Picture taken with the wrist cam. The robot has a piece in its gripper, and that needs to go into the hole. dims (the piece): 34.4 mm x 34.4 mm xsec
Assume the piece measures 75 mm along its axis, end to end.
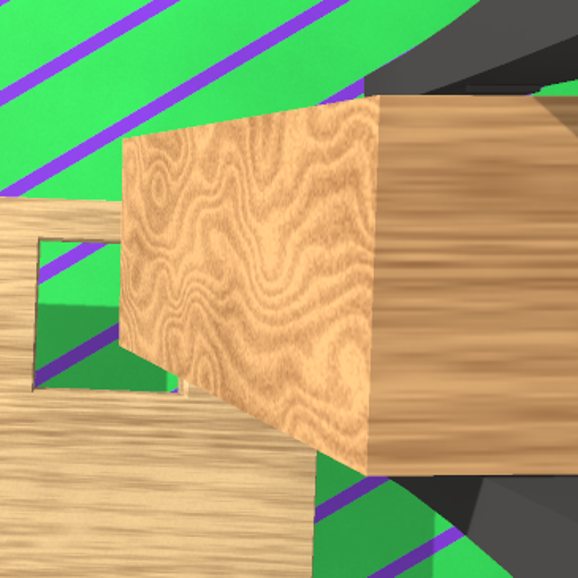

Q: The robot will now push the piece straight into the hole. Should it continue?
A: Not yet. Swing the piece's rear end 2° to the left and 4° toward the top of the picture, pivoting on its tip. Roll it 2° clockwise, as seen from its rear end. Shift the piece 1 mm to the left and 17 mm toward the bottom of the picture. Then guide it straight in.

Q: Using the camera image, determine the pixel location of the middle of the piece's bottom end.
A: (222, 242)

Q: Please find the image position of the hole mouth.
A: (112, 318)

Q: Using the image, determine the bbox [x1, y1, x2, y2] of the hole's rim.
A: [35, 240, 190, 395]

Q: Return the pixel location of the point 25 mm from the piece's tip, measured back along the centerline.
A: (295, 252)

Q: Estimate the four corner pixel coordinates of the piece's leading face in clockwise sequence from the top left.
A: (122, 138), (327, 139), (320, 344), (119, 345)

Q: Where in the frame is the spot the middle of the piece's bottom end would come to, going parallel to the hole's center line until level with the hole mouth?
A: (116, 245)

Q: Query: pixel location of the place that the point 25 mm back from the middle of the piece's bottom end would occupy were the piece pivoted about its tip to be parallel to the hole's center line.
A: (288, 241)

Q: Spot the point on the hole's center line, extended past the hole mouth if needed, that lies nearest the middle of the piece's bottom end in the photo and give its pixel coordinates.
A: (217, 345)
